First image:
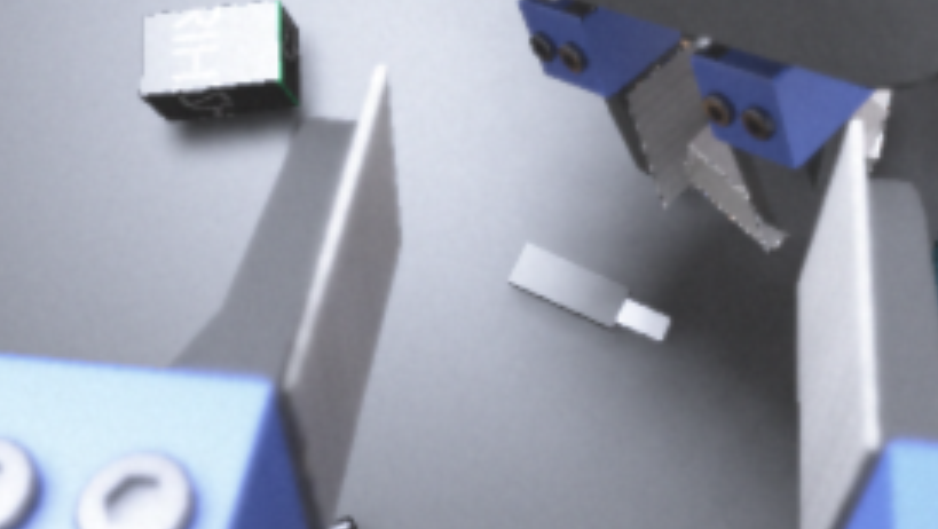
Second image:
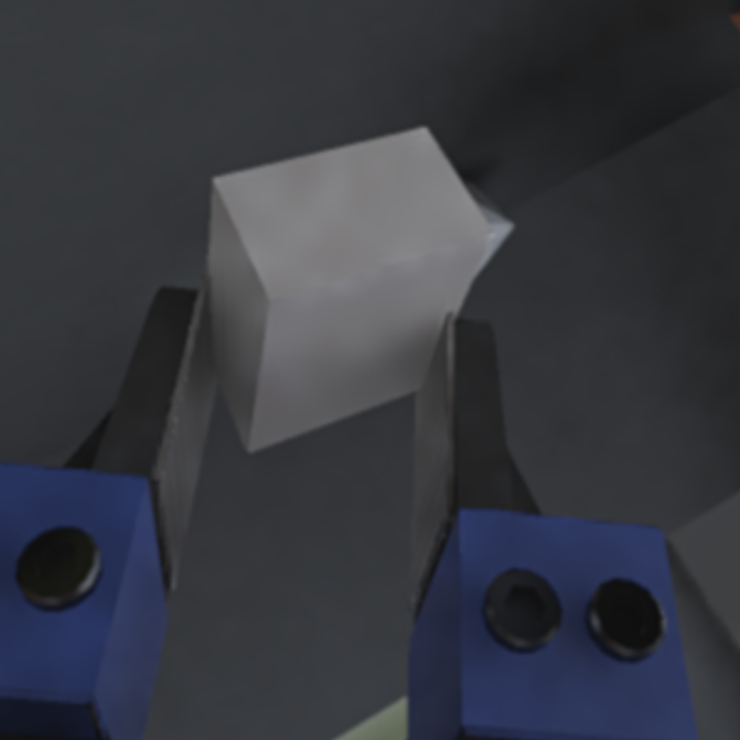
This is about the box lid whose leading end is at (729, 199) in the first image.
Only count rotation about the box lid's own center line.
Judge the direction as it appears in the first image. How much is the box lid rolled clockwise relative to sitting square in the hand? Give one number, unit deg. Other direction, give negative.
+30
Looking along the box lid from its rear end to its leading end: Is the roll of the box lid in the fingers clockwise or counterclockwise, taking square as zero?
Counterclockwise
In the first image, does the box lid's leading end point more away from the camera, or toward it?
Toward
